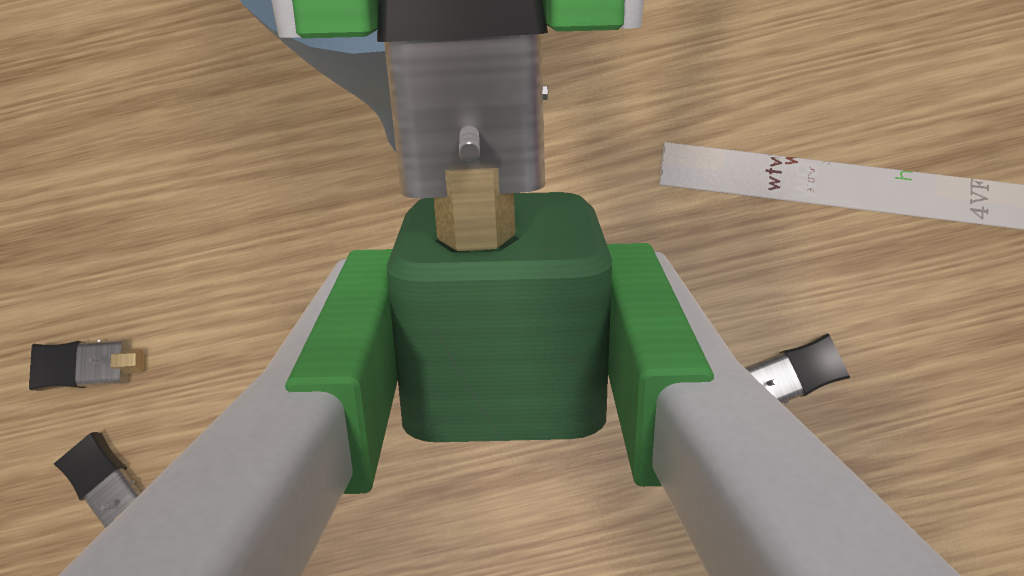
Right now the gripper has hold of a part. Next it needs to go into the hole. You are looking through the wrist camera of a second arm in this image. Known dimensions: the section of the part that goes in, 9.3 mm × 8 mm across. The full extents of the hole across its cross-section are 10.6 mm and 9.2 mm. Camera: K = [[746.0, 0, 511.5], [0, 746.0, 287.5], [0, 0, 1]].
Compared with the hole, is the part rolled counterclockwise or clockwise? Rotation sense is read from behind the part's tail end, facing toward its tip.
counterclockwise
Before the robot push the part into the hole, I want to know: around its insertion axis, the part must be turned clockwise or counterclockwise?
Clockwise
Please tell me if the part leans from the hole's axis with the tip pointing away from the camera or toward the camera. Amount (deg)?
away, 1°
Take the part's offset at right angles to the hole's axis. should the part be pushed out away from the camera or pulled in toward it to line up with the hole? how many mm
pushed out away from the camera, 3.7 mm
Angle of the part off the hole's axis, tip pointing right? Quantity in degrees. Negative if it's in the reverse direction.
1
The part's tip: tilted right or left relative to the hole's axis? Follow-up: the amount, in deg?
right, 1°
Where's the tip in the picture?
(476, 238)
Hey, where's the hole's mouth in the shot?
(477, 237)
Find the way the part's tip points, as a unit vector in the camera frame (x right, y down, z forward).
[0.04, 0.91, 0.42]
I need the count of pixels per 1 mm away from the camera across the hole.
2.8
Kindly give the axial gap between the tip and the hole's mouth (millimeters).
1.3 mm
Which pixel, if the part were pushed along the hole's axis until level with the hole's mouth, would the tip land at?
(477, 248)
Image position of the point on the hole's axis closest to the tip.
(476, 227)
